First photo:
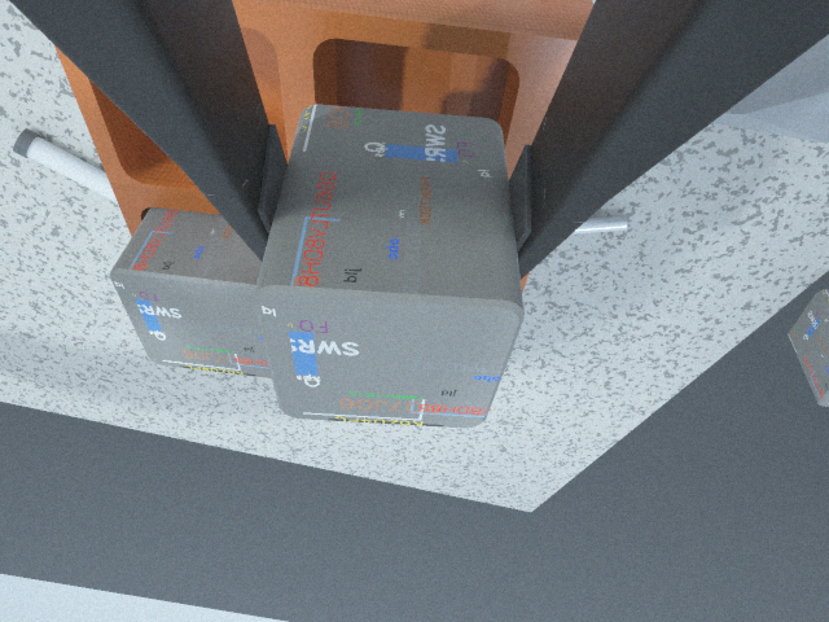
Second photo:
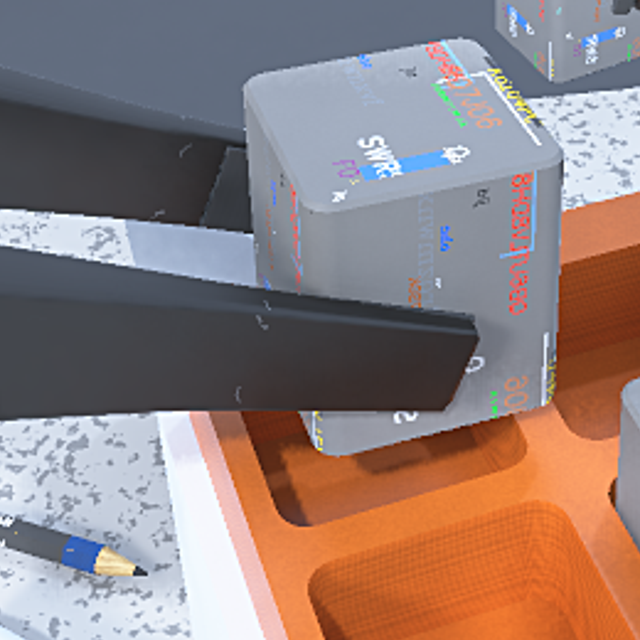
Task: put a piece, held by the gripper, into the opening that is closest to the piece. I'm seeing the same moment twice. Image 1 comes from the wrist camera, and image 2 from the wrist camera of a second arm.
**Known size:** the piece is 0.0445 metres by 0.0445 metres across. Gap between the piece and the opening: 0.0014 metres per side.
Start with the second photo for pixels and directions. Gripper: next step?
Swing the piece's tail end 5 degrees toward the camera, pivoting on its leading end. Move the piece 6 mm left. Then slide it straight in.
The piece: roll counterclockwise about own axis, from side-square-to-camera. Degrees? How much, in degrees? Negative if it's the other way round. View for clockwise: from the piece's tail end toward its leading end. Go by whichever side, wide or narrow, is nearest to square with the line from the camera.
18
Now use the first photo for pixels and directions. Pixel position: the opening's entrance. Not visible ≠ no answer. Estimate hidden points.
(410, 142)
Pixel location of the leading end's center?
(397, 189)
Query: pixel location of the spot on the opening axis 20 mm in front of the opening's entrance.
(401, 191)
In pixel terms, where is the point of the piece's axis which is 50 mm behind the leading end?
(386, 362)
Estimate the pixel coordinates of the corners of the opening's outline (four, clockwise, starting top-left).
(311, 35), (525, 61), (487, 225), (321, 205)
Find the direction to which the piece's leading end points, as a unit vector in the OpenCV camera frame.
[0.03, -0.79, 0.62]
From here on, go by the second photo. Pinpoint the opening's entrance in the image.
(372, 405)
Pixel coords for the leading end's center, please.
(402, 356)
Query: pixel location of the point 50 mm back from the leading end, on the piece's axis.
(398, 125)
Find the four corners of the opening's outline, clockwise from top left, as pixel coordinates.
(218, 355), (447, 294), (537, 460), (285, 535)
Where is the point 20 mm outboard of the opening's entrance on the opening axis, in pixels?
(367, 327)
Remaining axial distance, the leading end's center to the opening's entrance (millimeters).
12 mm
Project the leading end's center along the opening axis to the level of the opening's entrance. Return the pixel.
(404, 402)
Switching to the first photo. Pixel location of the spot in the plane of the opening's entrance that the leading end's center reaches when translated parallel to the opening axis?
(403, 161)
